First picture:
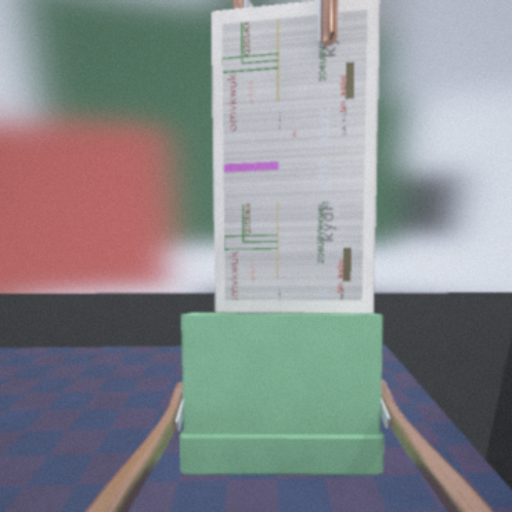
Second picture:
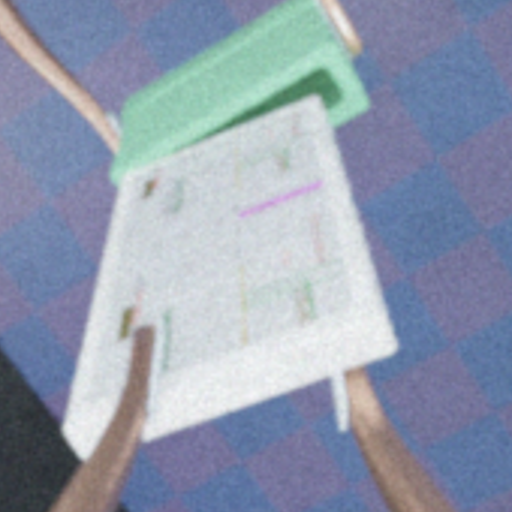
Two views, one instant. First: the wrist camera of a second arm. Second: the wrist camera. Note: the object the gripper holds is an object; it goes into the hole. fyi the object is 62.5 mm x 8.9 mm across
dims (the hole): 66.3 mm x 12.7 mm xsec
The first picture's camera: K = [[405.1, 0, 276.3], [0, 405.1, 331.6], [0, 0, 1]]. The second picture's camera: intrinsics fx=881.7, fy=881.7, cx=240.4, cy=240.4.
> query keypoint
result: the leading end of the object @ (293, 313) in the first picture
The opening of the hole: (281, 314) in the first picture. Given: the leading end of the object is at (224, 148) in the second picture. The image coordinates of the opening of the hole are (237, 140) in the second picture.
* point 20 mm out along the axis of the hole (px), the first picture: (281, 263)
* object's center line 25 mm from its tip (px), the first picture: (293, 249)
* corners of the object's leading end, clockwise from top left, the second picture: (124, 175), (317, 96), (327, 120), (136, 197)
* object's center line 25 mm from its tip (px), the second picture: (224, 184)
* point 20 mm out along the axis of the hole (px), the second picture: (238, 168)
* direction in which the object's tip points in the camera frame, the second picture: [-0.02, -0.48, 0.88]
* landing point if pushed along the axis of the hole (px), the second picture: (224, 147)
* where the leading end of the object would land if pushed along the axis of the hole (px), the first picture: (293, 314)

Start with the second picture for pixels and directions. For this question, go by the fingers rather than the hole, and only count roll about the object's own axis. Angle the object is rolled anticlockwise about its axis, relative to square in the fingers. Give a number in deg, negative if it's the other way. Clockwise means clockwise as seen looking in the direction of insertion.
24

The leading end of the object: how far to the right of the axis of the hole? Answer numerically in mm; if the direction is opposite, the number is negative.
-4.0

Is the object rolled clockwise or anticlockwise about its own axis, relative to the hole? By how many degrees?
8° clockwise

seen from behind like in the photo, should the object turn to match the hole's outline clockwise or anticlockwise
anticlockwise

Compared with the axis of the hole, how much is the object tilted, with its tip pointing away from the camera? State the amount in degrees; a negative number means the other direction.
0
